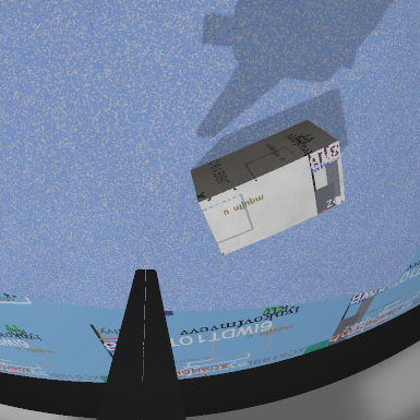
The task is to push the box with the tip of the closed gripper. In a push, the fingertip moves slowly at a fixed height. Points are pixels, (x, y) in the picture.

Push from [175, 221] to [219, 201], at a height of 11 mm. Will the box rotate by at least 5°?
No.
